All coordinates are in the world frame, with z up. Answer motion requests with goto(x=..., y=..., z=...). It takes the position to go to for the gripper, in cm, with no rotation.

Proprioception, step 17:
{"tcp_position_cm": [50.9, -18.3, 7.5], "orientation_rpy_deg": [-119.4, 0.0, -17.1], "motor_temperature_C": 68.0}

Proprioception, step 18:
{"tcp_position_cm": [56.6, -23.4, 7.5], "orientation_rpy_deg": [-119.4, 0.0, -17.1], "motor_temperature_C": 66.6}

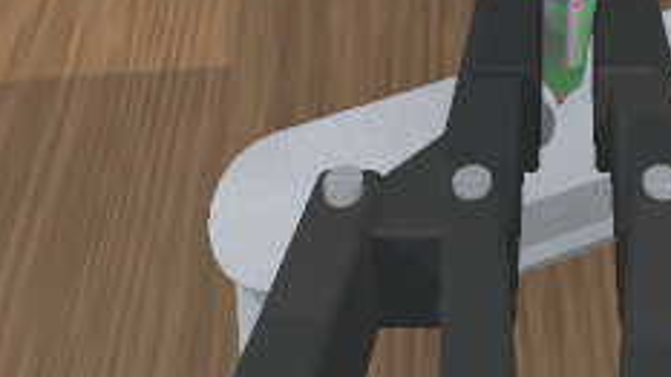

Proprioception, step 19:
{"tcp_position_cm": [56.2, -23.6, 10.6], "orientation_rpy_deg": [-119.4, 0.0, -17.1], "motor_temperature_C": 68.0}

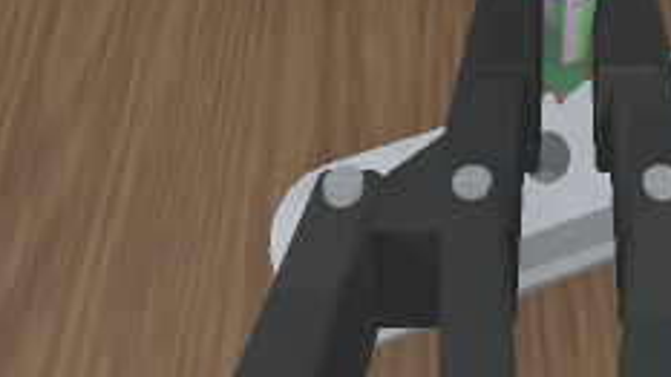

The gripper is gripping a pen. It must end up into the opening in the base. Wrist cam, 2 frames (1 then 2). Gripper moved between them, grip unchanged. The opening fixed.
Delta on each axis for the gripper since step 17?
[5.3, -5.3, 3.1]
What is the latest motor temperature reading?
68.0 C
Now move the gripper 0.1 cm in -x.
goto(x=56.1, y=-23.6, z=10.6)
